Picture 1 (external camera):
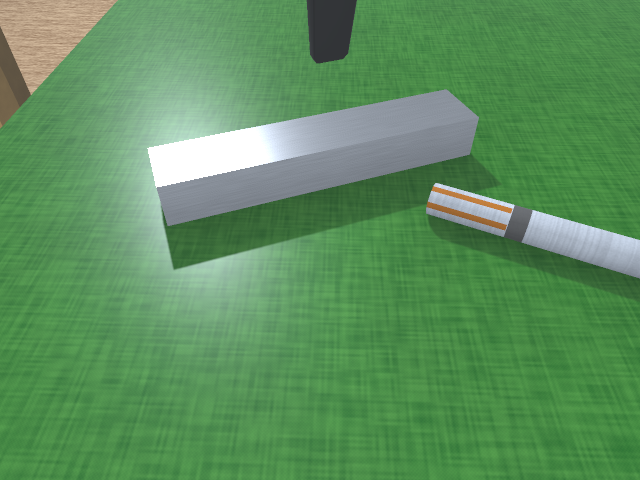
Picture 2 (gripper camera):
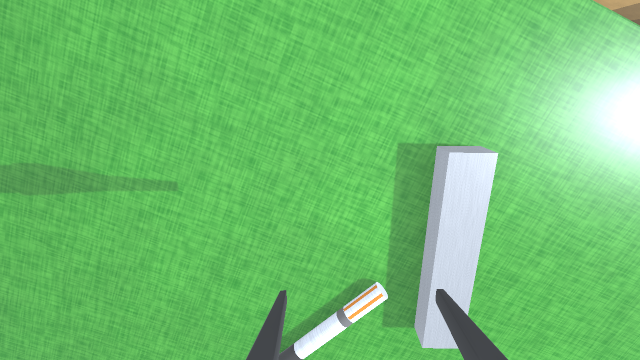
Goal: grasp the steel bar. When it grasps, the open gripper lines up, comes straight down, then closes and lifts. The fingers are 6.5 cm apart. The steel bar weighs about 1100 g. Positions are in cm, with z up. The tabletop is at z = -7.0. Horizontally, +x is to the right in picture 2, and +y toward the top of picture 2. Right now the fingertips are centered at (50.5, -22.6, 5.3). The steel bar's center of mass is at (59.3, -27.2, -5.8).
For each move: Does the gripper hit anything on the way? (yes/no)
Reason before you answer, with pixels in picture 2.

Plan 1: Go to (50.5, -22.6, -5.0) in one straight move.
Path of the gripper's tip: (361, 295) to (344, 205)
Height above the table: 12.3 cm to 2.0 cm
Nothing is in the way.
Answer: no
